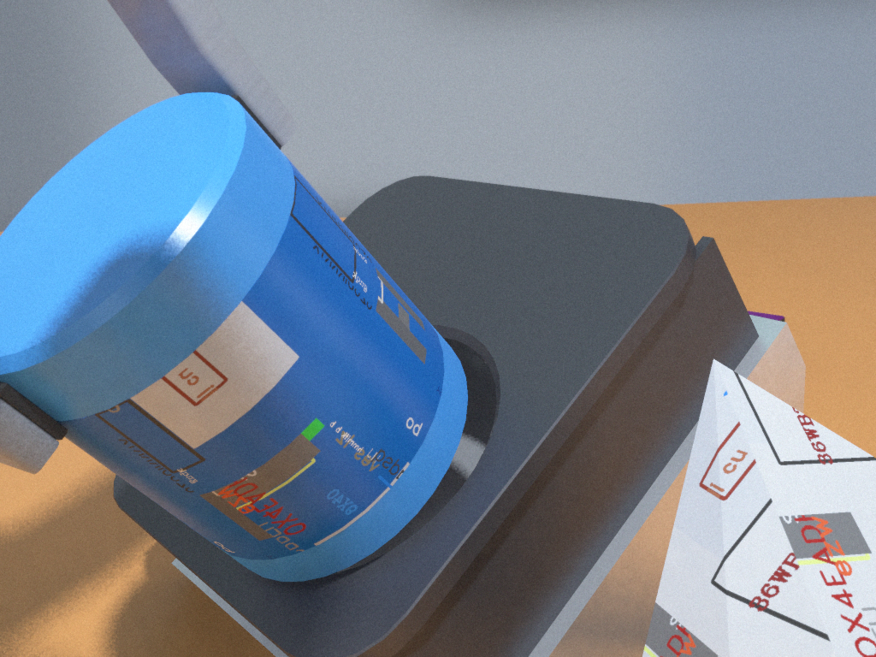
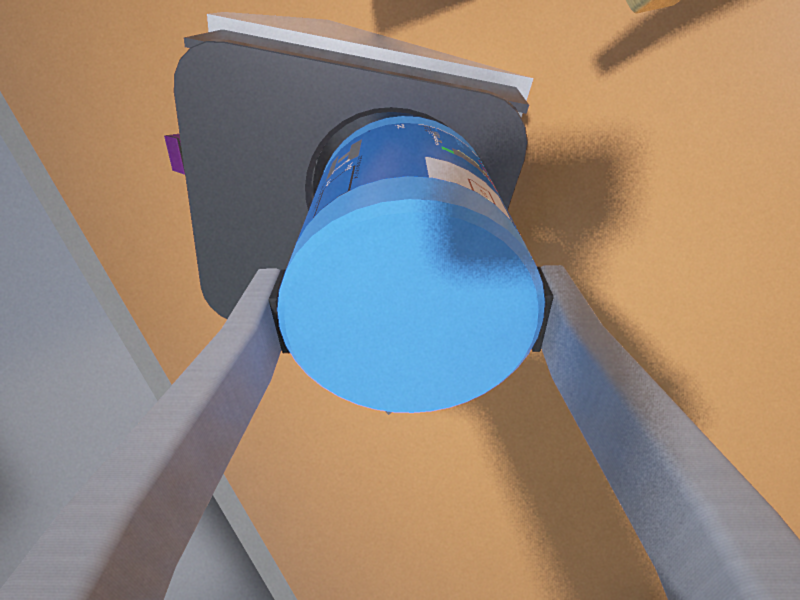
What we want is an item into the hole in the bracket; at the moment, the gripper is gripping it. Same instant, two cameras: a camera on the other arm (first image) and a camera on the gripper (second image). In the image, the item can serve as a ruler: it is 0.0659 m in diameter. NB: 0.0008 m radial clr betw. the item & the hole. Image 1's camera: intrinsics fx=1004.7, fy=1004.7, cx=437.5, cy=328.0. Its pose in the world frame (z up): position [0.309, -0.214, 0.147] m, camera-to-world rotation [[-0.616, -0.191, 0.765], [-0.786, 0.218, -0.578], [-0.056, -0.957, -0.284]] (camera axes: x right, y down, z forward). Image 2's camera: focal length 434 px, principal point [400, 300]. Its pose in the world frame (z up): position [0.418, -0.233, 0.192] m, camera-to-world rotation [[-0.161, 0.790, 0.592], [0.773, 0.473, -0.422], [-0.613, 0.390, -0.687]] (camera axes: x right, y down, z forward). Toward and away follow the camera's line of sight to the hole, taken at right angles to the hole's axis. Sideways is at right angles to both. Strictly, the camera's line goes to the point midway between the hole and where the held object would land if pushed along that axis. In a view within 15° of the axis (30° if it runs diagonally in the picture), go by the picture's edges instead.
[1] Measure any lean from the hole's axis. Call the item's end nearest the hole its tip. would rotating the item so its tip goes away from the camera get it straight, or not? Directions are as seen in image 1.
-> no
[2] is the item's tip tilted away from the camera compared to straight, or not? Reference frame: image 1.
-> yes
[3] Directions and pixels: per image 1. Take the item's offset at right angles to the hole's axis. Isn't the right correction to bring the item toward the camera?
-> No
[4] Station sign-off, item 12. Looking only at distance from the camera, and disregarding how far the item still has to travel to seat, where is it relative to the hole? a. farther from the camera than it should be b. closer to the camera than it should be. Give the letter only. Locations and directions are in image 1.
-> b
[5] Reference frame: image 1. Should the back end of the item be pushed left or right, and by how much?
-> Right, 4°
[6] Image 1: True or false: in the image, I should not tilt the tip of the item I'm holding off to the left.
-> False
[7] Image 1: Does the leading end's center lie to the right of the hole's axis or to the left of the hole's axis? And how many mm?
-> 4 mm left
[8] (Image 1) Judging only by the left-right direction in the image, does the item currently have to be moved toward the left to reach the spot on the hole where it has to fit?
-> No
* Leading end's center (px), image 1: [345, 449]
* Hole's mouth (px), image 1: [360, 440]
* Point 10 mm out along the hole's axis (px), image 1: [337, 413]
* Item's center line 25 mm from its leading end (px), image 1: [276, 386]
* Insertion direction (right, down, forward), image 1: [0.49, 0.67, 0.56]
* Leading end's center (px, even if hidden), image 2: [404, 203]
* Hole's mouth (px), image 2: [393, 202]
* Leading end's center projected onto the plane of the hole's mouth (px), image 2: [405, 200]
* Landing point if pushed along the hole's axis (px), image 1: [352, 457]
